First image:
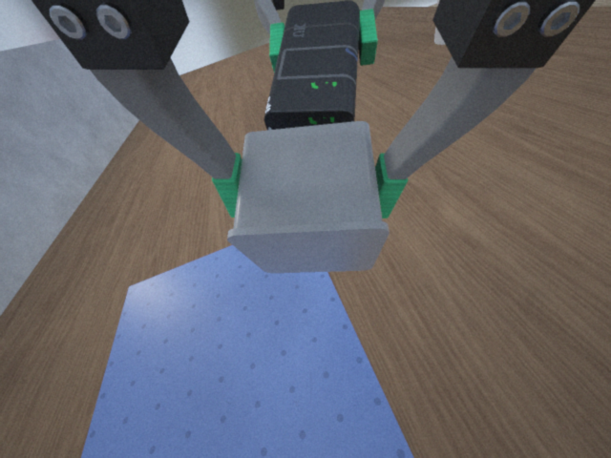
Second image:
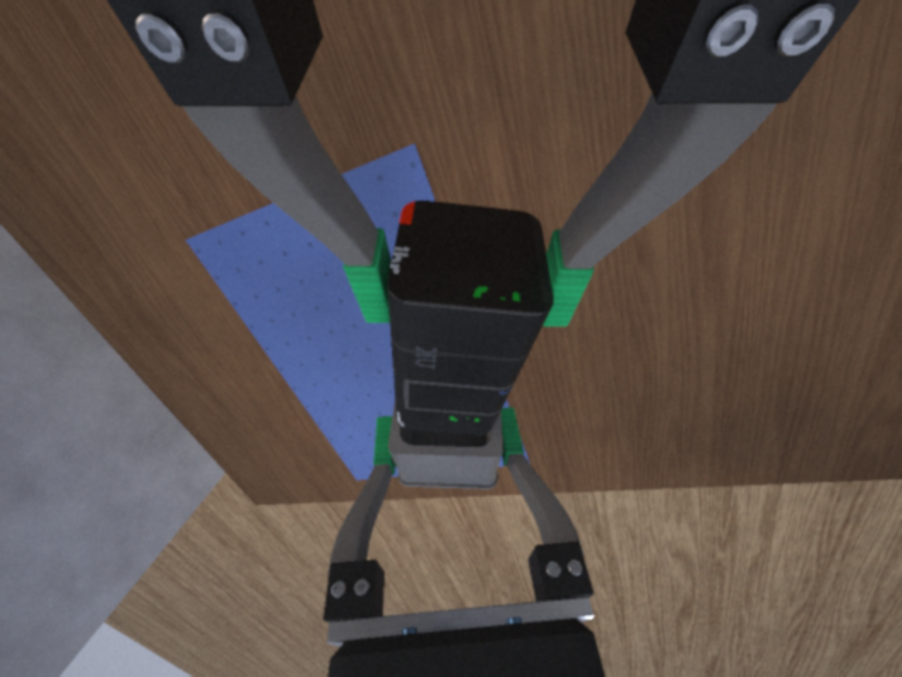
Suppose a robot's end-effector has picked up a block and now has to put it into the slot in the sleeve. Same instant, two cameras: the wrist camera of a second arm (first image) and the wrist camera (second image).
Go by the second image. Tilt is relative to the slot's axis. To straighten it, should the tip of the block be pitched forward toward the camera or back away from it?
The tip should be pitched forward toward the camera.

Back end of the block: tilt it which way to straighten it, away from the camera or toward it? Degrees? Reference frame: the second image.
Away from the camera, 2°

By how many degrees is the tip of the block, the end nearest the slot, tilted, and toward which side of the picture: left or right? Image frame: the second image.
6° to the left
